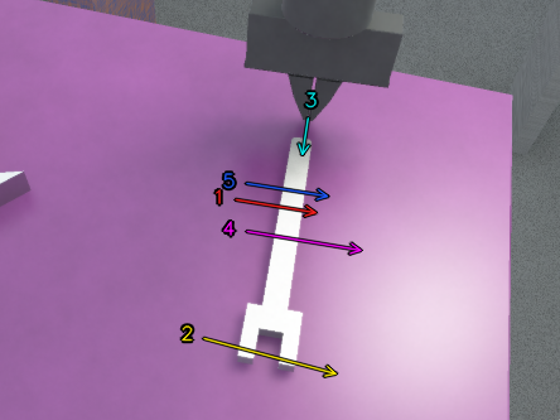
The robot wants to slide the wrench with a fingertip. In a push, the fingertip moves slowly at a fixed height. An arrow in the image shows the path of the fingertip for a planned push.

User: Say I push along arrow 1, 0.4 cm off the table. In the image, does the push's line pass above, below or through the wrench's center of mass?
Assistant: Above it

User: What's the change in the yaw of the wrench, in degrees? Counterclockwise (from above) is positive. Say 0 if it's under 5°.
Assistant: -19
